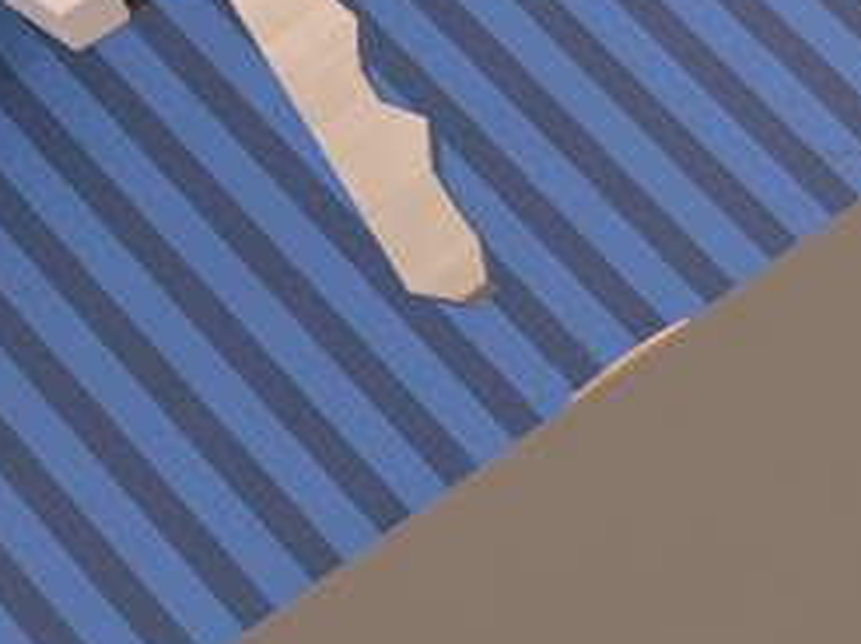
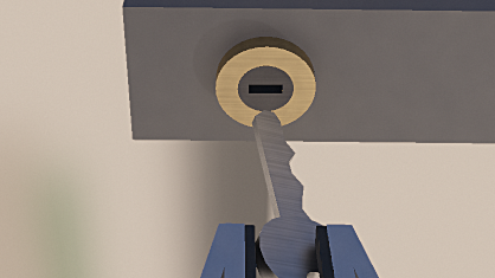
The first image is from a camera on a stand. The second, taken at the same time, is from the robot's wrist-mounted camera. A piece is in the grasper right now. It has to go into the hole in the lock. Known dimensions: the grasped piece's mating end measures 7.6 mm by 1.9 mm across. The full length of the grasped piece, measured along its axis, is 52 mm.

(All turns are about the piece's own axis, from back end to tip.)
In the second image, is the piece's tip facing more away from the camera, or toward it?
away

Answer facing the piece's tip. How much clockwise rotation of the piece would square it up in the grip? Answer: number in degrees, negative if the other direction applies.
+19.7
